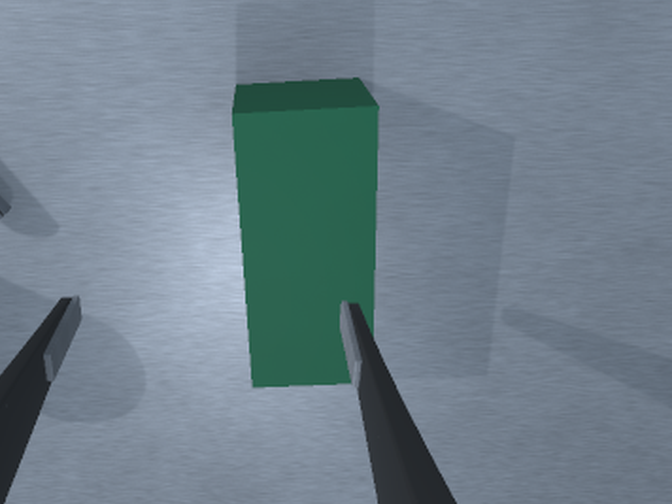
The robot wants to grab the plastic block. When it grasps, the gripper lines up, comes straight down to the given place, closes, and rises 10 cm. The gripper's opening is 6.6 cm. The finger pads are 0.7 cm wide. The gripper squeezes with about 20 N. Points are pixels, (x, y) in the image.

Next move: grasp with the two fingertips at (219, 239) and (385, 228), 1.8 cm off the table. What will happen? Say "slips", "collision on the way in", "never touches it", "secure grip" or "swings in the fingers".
secure grip
